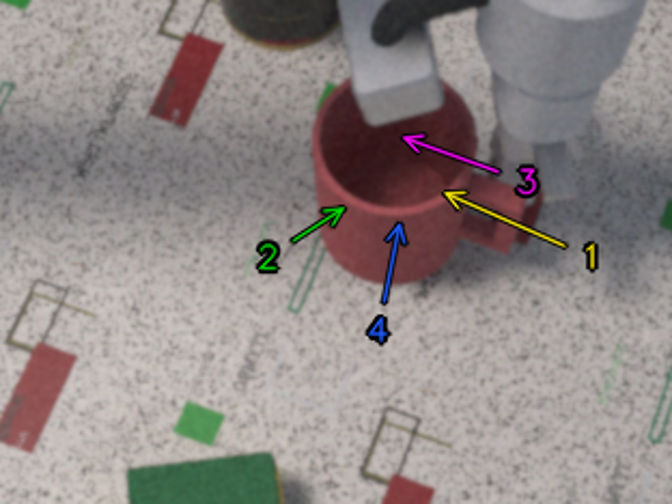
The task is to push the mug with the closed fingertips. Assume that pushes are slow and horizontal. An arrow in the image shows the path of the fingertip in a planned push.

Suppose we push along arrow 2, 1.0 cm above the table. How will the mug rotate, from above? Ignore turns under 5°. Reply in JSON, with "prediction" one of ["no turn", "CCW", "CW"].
{"prediction": "CW"}
